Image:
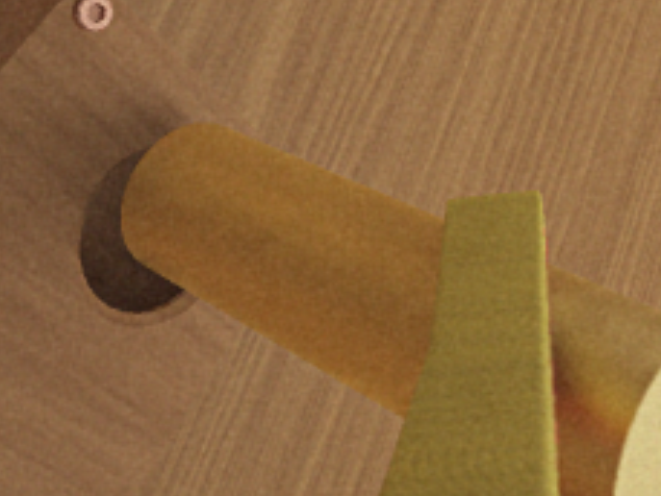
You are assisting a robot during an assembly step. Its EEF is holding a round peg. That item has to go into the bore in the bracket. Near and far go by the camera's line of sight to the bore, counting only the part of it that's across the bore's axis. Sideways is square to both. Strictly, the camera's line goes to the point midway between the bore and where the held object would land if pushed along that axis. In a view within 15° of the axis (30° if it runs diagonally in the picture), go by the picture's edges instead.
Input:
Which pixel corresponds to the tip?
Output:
(189, 196)
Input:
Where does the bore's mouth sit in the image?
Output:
(159, 234)
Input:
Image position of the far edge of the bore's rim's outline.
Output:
(220, 251)
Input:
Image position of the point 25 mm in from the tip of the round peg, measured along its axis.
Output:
(279, 241)
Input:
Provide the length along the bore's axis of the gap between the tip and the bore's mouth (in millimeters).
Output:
9.4 mm
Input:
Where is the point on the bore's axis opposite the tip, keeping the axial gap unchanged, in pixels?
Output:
(189, 243)
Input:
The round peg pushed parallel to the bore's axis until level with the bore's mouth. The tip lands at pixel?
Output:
(160, 188)
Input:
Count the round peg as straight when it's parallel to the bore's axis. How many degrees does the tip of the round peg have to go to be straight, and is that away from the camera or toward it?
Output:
4°, away from the camera
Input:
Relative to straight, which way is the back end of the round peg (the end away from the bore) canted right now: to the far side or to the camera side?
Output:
Far side
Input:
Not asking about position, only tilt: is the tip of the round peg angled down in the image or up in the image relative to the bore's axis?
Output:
Up
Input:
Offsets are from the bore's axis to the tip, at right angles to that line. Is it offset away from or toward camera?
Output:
Toward
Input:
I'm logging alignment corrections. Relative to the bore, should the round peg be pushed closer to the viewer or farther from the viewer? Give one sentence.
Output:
It should be pushed farther from the viewer.
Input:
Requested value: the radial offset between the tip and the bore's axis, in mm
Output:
8.5 mm
